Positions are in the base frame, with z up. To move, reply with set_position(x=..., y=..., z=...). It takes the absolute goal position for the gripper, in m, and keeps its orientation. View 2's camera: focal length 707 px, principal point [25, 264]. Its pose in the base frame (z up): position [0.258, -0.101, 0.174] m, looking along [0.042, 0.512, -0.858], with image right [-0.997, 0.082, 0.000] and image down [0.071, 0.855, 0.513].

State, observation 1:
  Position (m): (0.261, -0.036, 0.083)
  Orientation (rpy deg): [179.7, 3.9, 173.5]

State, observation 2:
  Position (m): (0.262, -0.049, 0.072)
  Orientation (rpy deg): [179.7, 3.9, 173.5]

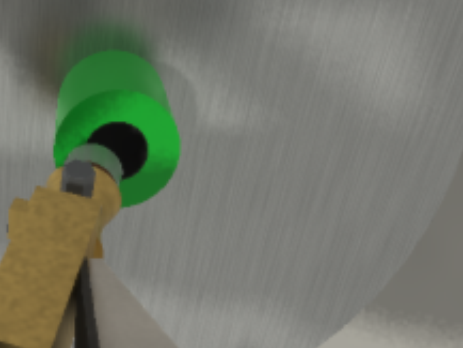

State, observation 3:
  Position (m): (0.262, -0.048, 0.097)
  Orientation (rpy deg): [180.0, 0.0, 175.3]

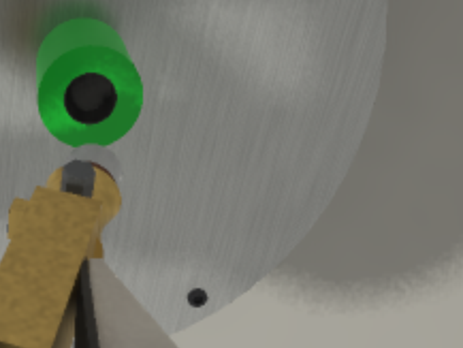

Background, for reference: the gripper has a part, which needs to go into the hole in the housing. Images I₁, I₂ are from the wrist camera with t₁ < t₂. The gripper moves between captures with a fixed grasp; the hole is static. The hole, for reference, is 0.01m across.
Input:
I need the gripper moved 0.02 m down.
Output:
set_position(x=0.262, y=-0.048, z=0.077)
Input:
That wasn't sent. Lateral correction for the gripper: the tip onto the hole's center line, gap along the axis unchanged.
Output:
set_position(x=0.260, y=-0.050, z=0.097)
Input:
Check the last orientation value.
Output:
[180.0, 0.0, 175.3]
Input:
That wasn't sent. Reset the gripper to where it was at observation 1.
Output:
set_position(x=0.261, y=-0.036, z=0.083)
